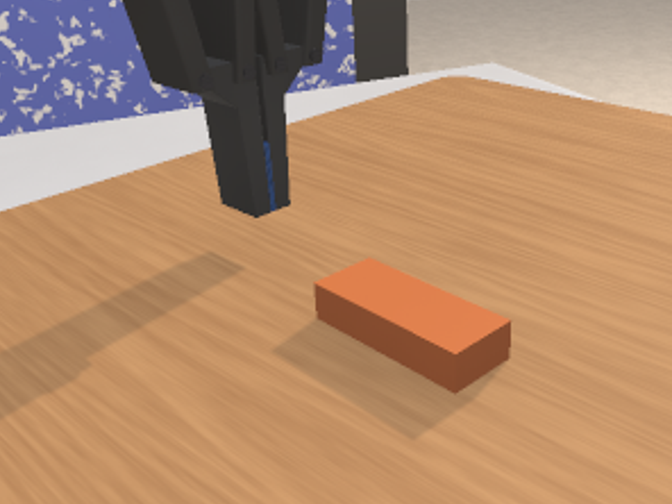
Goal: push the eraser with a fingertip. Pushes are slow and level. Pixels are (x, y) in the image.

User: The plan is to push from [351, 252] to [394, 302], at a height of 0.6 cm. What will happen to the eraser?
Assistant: It slides along with almost no turn.
